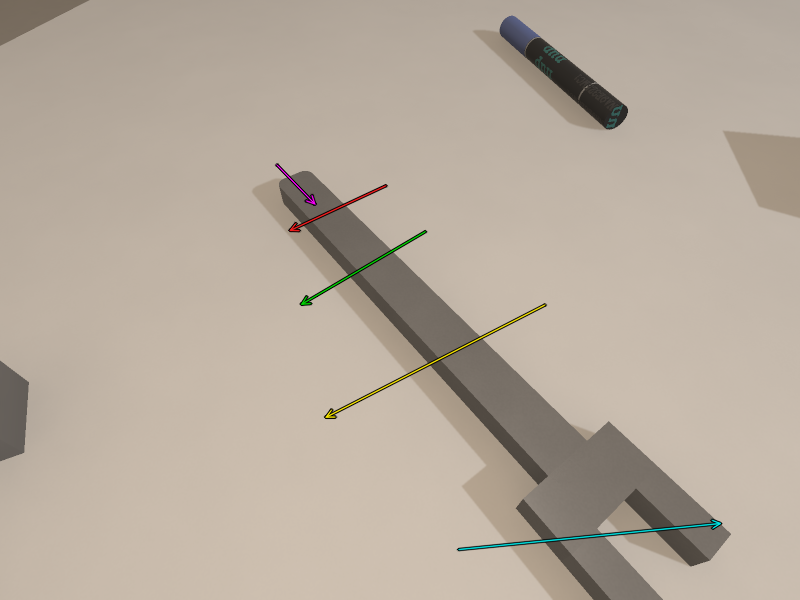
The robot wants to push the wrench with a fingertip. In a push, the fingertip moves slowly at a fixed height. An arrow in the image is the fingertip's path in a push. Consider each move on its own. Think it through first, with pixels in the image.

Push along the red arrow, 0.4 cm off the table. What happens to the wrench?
Center of mass: [446, 342]
Path: [385, 185] to [290, 230]
Looking along the push, its line passes 9.6 cm right of the center of mass.
Pushing on the right turns it counterclockwise.
Answer: It slides, and turns counterclockwise by about 15° (seen from above).

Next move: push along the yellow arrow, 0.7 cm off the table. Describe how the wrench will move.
Center of mass: [446, 342]
Path: [544, 304] to [326, 417]
Looking along the push, its line passes 0.5 cm left of the center of mass.
Pushing on the left turns it clockwise.
Answer: It slides, and turns clockwise by about 30° (seen from above).
